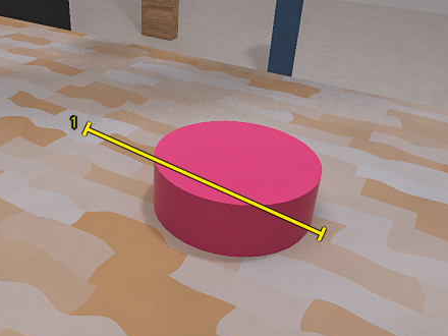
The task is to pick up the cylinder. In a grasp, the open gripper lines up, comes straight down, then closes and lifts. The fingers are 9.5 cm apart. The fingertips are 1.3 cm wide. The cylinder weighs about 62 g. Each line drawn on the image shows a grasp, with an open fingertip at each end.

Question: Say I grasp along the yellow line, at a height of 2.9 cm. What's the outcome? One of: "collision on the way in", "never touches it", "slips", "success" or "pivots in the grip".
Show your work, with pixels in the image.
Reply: Open fingertips: (86, 128) and (321, 234)
Way in: clear.
Between the pads: nothing. They close 0.7 cm short of it.
Answer: never touches it
